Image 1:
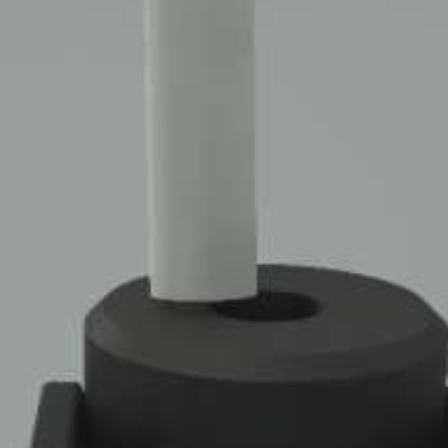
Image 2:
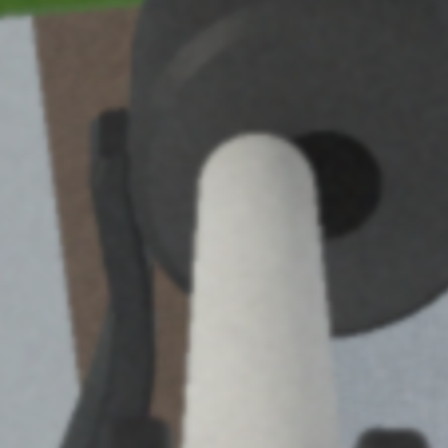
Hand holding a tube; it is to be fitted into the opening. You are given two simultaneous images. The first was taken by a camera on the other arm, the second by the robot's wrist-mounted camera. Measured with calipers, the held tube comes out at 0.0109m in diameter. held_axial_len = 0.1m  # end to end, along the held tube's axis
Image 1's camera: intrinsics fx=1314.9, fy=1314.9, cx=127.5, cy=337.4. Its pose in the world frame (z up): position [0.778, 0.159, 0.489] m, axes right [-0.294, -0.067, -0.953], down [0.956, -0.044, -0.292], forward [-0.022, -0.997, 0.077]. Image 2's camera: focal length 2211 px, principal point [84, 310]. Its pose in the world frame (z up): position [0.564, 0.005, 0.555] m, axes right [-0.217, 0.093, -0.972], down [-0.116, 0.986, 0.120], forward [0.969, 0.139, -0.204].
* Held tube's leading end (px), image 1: [203, 294]
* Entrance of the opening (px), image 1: [265, 305]
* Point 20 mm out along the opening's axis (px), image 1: [270, 108]
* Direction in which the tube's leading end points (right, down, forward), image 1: [0.02, 0.99, 0.15]
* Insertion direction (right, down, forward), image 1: [0.01, 0.95, 0.30]
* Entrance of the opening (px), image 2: [321, 186]
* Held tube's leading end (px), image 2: [256, 189]
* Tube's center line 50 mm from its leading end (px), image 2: [260, 379]
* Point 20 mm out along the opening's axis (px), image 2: [337, 282]
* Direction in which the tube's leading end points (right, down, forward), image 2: [0.07, -0.34, 0.94]
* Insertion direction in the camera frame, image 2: [0.02, -0.47, 0.88]
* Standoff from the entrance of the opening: 0.9 mm
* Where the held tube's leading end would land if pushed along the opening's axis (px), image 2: [256, 185]
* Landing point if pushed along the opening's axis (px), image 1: [203, 302]
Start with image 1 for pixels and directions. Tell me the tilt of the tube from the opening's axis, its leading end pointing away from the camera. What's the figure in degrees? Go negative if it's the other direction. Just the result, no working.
-8.7
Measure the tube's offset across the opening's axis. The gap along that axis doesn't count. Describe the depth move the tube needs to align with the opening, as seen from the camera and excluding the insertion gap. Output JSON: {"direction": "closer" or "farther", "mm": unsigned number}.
{"direction": "closer", "mm": 0.6}
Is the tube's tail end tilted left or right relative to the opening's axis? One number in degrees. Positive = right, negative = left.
-1.7
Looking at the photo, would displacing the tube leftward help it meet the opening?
No
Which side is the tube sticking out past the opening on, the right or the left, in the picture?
left
